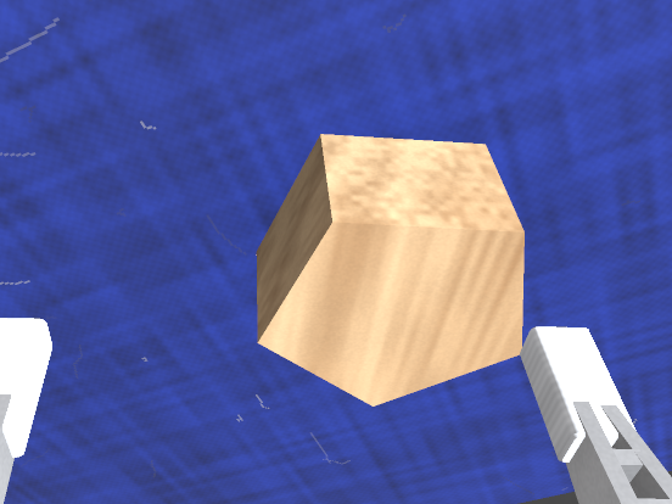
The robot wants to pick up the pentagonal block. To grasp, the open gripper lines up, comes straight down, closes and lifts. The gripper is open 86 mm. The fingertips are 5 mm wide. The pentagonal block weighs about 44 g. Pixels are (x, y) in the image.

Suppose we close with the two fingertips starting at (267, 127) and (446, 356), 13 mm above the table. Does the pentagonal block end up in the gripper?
Yes.
